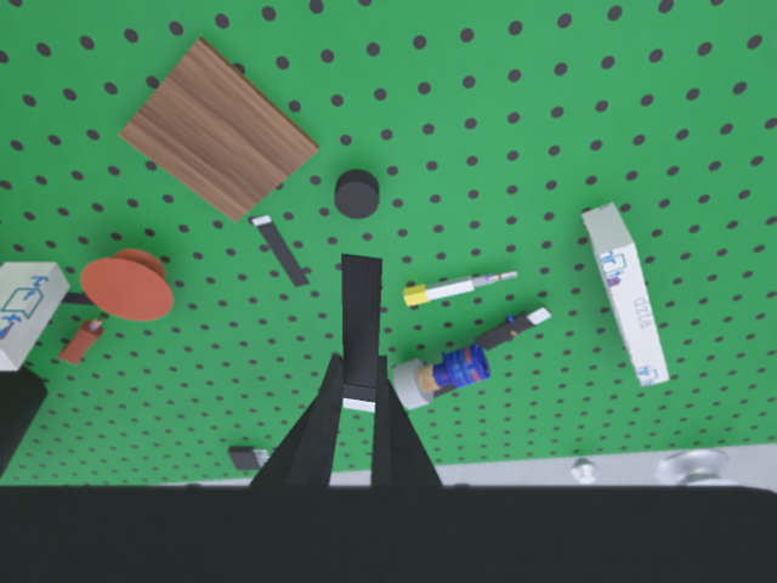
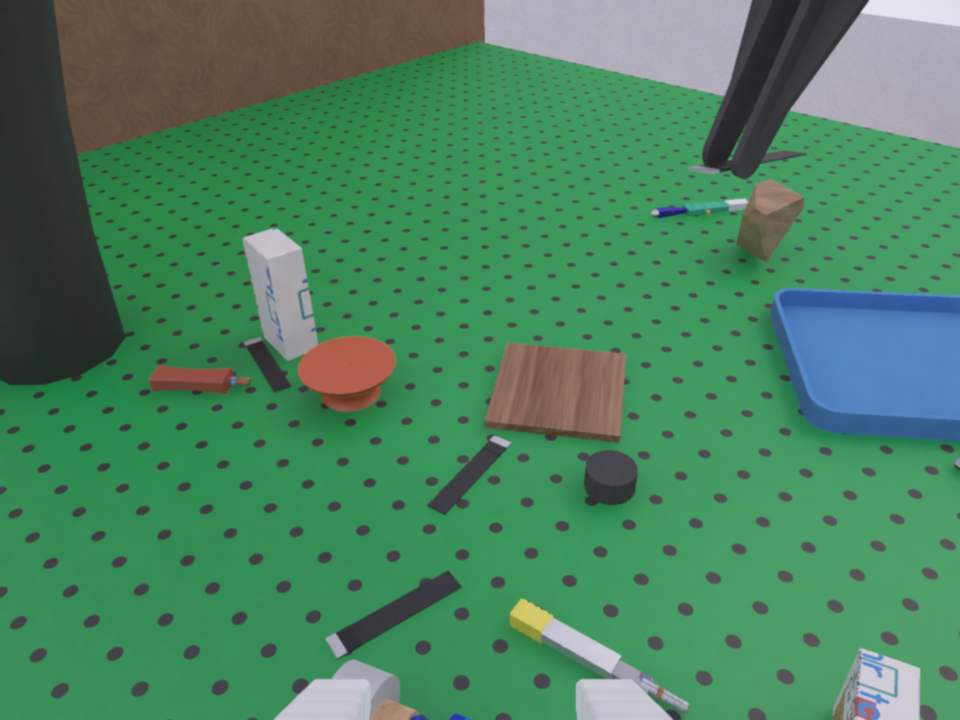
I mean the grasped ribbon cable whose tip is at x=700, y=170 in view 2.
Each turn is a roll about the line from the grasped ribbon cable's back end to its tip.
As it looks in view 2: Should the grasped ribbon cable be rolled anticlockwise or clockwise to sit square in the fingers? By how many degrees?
9.4 degrees clockwise

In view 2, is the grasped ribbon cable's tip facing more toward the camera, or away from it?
toward
